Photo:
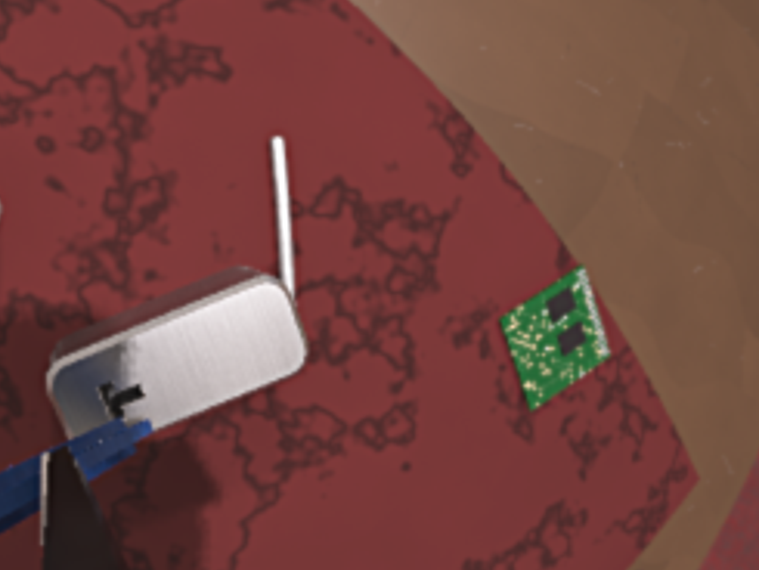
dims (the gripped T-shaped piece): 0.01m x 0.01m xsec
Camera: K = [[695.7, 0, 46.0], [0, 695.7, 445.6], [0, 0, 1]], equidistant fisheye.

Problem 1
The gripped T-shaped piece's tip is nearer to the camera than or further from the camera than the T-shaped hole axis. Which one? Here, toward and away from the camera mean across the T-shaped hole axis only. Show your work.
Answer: Tip at (135, 431), T-shaped hole at (123, 398)
Gap along the axis ≈ 11.3 mm
Pushed straight in, it lands at (132, 418)
Its miss has a component of 21.5 px further from the camera
Scale that way ≈ 3.54 px/mm
Offset = 21.5 / 3.54 = 6.1 mm
Answer: Further

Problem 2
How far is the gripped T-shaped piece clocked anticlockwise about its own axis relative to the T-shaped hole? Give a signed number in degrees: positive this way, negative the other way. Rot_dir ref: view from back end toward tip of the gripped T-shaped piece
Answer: 5

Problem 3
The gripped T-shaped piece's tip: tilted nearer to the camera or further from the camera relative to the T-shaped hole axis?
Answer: Further

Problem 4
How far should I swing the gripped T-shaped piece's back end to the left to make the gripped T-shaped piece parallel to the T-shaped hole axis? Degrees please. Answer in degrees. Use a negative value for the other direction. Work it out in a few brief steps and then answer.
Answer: Tip at (135, 431)
50 mm back along its center line: (38, 483)
If it were straight, that would be at (151, 514)
The difference has a component of 106.1 px to the left
At about 5.21 px/mm, that's 106.1 / 5.21 = 20.4 mm
Its back end leans asin(20.4 / 50) = 24° that way, so its tip points to the right
Answer: -24
